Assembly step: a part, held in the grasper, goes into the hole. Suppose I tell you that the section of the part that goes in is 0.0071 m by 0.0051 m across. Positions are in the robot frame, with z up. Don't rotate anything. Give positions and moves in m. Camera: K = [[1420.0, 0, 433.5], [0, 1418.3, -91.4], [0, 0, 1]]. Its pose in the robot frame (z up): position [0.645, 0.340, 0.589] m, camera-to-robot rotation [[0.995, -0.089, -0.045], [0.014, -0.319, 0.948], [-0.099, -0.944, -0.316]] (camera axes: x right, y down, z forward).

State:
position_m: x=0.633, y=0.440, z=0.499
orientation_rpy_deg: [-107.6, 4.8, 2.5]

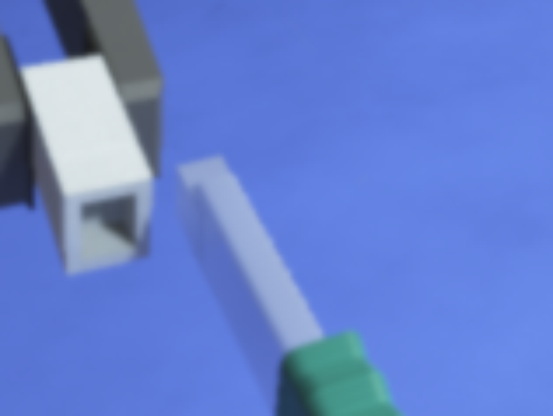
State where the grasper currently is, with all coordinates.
x=0.633, y=0.440, z=0.499
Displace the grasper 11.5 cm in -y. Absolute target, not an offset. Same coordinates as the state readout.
x=0.633, y=0.325, z=0.499
